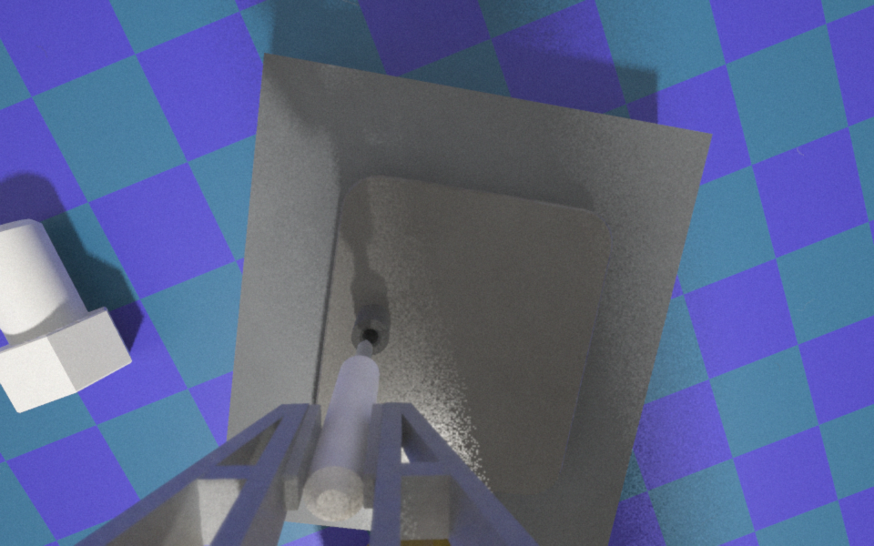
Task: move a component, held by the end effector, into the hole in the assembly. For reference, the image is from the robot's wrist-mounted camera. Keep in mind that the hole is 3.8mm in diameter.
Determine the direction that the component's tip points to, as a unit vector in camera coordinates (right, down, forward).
[-0.06, -0.20, 0.98]
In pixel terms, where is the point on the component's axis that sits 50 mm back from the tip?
(342, 454)
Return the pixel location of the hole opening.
(370, 337)
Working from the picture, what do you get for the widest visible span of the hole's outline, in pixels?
16 px
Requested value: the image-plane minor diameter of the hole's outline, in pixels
15 px
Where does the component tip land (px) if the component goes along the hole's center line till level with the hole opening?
(366, 339)
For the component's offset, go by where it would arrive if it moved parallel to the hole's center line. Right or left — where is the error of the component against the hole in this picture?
Left
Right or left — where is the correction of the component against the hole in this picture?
Right
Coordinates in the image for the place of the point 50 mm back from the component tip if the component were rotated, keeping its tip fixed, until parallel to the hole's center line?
(342, 454)
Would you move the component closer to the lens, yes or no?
Yes
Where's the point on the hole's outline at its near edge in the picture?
(371, 329)
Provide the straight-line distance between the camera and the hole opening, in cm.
13.0 cm
